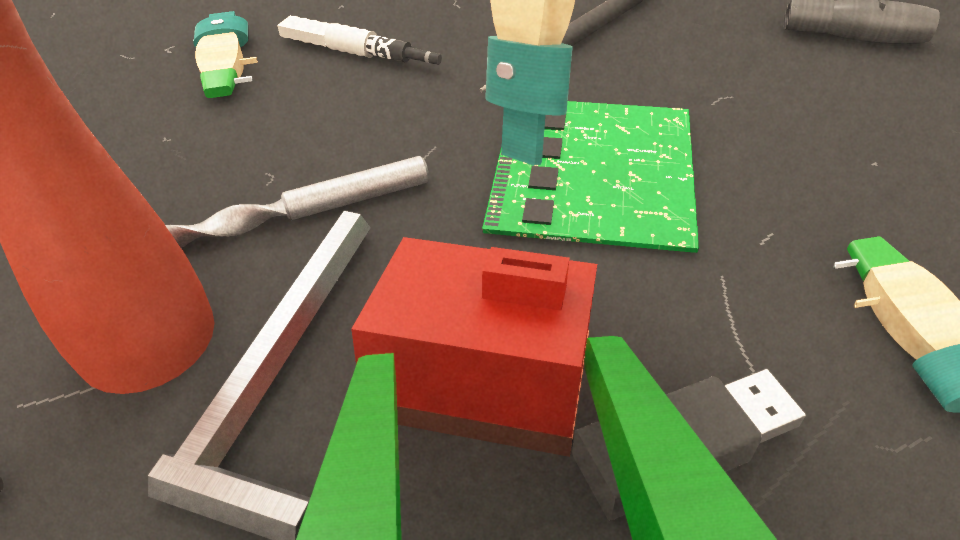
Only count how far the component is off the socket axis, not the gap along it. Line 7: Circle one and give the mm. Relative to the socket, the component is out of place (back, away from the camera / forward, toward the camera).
Back, away from the camera, 2.7 mm
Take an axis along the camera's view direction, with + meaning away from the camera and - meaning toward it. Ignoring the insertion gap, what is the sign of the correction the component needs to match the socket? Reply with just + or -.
-
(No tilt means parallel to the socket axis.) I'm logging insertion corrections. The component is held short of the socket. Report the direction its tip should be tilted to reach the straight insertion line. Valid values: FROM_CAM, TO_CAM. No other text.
FROM_CAM
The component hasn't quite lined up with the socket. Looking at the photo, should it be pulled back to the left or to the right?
It should be pulled back to the right.
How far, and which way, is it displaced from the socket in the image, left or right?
2.2 mm left
